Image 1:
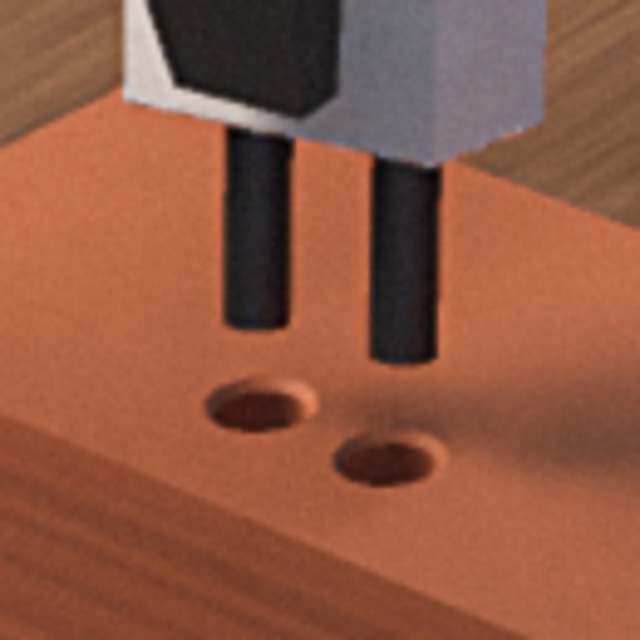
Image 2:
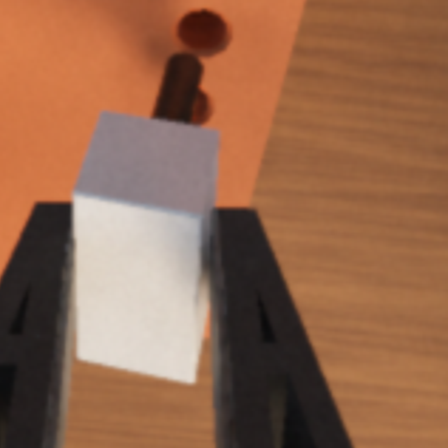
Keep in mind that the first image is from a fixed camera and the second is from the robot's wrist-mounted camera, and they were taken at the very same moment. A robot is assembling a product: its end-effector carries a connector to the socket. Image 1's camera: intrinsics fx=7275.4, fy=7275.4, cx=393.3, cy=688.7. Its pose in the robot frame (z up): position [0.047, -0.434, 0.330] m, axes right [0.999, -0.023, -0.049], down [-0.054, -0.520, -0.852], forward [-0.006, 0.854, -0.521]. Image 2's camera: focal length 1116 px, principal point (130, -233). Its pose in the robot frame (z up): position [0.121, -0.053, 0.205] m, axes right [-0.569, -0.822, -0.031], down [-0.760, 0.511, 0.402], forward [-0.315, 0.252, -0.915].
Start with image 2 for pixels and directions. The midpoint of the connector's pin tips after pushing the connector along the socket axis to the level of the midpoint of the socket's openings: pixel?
(183, 70)
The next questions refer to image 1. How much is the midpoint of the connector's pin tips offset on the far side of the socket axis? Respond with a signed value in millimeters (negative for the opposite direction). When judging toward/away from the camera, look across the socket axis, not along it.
+1.1
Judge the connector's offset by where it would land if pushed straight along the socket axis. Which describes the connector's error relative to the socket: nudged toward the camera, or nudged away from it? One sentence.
It's nudged away from the camera.
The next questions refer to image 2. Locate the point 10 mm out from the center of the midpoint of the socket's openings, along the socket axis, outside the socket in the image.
(195, 123)
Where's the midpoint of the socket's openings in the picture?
(193, 70)
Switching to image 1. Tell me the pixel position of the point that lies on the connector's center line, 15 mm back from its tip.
(332, 124)
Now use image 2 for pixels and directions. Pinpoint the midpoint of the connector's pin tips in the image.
(183, 104)
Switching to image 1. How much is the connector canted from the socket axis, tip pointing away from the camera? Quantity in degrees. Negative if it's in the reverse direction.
-10.6
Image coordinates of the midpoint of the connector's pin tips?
(328, 338)
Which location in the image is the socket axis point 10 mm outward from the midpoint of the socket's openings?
(316, 301)
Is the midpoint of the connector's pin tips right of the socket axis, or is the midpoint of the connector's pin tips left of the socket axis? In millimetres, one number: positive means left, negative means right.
-0.7
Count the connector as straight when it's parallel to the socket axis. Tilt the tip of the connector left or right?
Right
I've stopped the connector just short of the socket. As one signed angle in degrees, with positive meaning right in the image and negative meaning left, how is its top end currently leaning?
4.3°
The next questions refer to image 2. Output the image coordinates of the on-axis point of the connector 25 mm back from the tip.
(140, 270)
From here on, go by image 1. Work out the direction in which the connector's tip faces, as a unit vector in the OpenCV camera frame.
[-0.02, 0.94, 0.35]
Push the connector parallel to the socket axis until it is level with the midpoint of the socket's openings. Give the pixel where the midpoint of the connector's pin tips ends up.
(334, 422)
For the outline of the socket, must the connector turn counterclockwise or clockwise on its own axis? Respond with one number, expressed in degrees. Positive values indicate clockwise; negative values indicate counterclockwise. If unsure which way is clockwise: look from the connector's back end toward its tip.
+8.7
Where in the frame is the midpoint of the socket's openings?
(324, 431)
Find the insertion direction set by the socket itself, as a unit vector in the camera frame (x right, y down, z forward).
[0.05, 0.85, 0.52]
